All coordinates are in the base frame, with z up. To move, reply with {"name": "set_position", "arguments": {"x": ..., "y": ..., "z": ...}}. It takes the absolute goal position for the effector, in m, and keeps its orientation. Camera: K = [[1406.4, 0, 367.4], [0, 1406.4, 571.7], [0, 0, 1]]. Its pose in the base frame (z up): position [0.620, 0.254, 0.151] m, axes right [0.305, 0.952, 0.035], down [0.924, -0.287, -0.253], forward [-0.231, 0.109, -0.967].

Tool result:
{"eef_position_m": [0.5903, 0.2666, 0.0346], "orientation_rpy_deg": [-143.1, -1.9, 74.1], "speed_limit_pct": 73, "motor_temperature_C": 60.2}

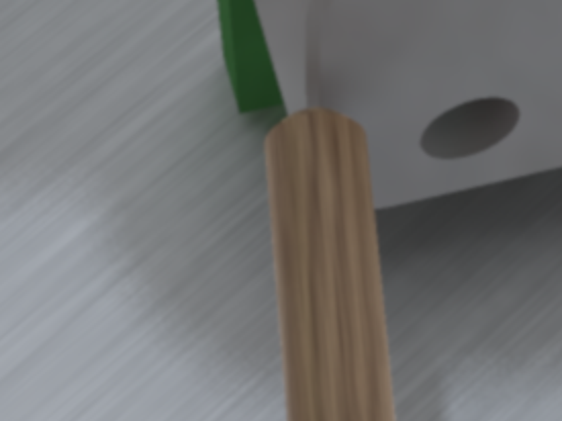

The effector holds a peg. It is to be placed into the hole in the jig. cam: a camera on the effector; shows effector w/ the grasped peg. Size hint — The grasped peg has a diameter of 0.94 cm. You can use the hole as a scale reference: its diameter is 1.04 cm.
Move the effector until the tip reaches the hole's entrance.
{"name": "set_position", "arguments": {"x": 0.5886, "y": 0.2835, "z": 0.0240}}
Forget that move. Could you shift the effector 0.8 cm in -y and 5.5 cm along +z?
{"name": "set_position", "arguments": {"x": 0.5903, "y": 0.2586, "z": 0.0896}}
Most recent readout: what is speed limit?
73%
